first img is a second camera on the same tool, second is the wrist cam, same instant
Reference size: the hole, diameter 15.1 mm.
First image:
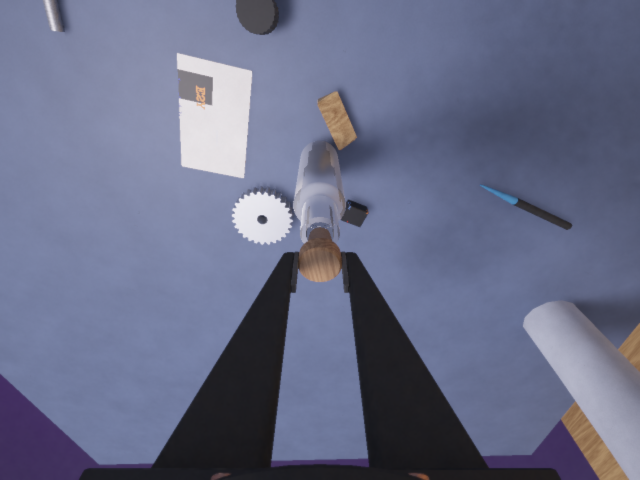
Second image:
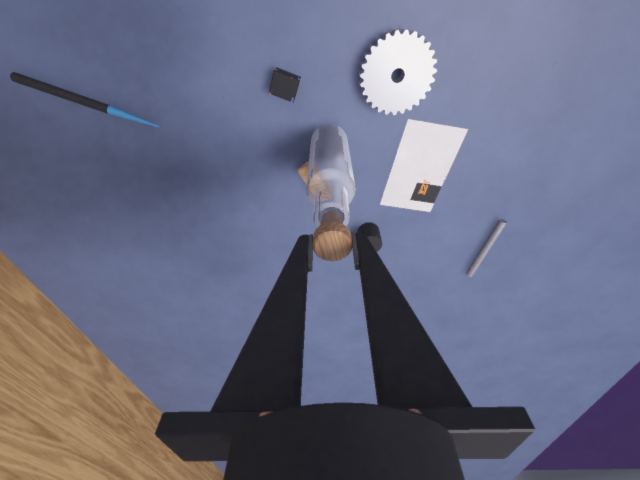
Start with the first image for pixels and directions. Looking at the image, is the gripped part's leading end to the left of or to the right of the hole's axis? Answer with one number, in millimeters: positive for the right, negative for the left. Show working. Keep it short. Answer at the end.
Tip at (320, 236), hole at (319, 234)
Gap along the axis ≈ 1.4 mm
Pushed straight in, it lands at (319, 234)
Its miss has a component of 0.0 px to the right
Scale that way ≈ 1.88 px/mm
Offset = 0.0 / 1.88 = 0.0 mm
Answer: 0.0
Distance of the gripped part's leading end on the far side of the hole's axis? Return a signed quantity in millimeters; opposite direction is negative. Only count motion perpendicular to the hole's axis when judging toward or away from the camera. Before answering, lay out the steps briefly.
The first image: tip at (320, 236), hole at (319, 234)
The second image: tip at (331, 218), hole at (331, 217)
Let g be the gap along the axis, d the offset away from the first image's camera, and s the offset to the right in the first image
s ≈ 0.0 mm
In the first image it looks 1.0 mm out along the axis: 0.54 g + 0.84 d = 1.0
In the second image it looks 0.5 mm out along the axis: 0.56 g - 0.83 d + 0.01 s = 0.5
Solving: g = 1.4 mm, d = 0.3 mm
Answer: +0.3
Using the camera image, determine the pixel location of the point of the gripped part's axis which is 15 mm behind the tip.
(320, 252)
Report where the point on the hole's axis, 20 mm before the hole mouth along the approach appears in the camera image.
(320, 257)
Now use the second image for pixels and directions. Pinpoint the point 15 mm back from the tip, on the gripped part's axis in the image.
(332, 234)
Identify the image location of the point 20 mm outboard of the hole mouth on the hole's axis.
(332, 239)
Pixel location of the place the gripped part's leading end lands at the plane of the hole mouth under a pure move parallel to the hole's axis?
(331, 217)
